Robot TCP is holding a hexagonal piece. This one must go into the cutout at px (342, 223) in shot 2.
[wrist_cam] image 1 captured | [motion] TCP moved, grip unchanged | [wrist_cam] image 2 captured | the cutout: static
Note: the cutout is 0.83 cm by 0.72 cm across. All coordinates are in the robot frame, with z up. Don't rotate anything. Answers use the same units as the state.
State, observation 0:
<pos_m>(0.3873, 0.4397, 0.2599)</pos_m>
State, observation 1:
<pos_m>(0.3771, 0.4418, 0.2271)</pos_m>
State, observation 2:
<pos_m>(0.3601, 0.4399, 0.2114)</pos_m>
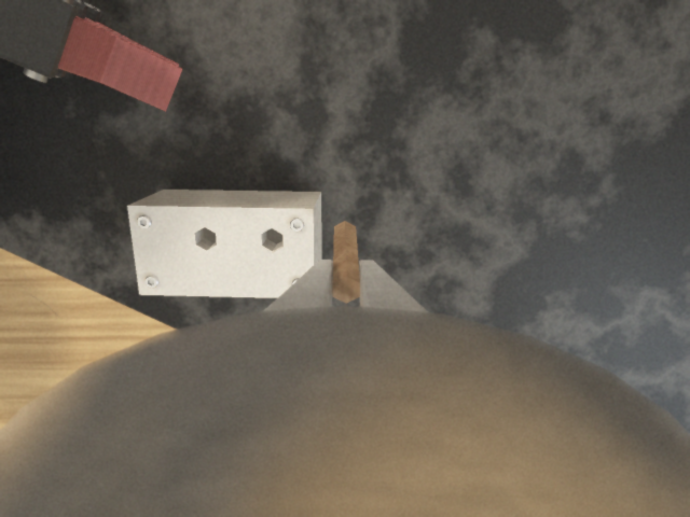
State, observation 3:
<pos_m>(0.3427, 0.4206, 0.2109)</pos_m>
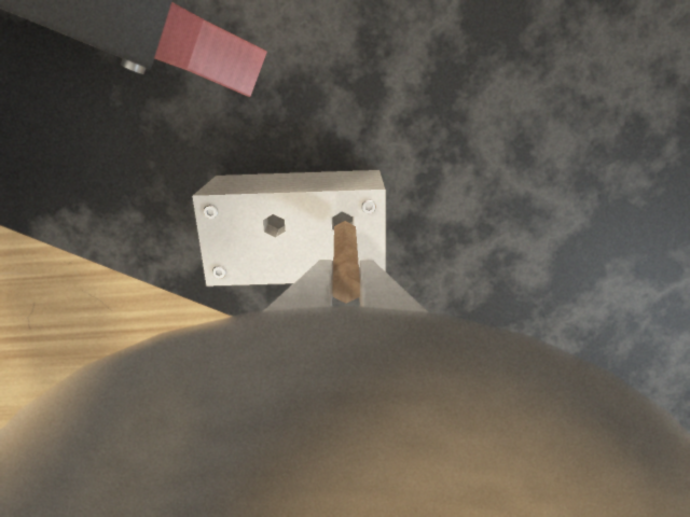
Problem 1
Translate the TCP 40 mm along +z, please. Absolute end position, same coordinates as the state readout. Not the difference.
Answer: (0.3427, 0.4206, 0.2509)
